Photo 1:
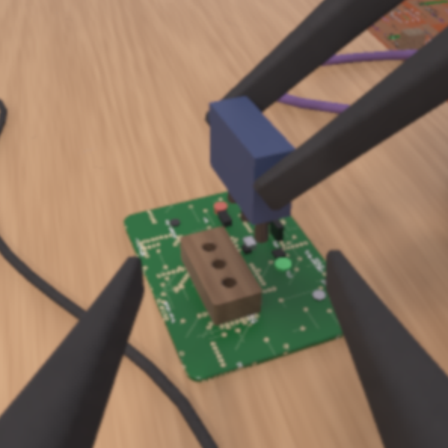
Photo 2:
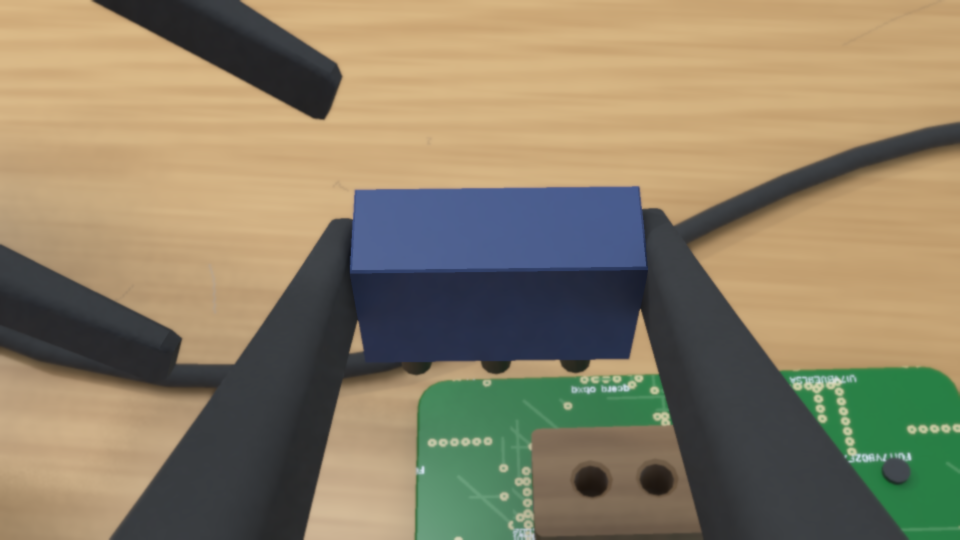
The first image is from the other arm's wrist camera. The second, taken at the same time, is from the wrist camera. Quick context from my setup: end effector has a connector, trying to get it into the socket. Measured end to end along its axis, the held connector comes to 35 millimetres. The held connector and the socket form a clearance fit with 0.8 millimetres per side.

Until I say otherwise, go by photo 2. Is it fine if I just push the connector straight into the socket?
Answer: No. Swing the connector's top 2 degrees to the left, pivoting on its leading end. Shift the connector 28.0 mm to the right and 4.1 mm away from the viewer. Then push it straight in.
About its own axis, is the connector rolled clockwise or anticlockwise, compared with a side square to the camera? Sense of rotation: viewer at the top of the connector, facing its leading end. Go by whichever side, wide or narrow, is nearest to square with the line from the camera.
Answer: anticlockwise
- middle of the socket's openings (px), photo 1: (218, 263)
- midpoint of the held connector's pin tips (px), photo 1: (247, 218)
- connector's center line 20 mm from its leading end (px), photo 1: (248, 167)
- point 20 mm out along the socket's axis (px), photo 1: (218, 226)
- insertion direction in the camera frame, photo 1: [0.01, 0.71, 0.71]
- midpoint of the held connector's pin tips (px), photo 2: (495, 360)
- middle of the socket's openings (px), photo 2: (657, 478)
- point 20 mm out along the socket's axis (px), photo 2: (667, 427)
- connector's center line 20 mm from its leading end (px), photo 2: (497, 290)
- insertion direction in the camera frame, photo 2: [0.04, 0.56, 0.83]
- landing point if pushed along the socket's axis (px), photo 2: (502, 484)
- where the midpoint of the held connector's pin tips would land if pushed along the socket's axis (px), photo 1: (245, 307)
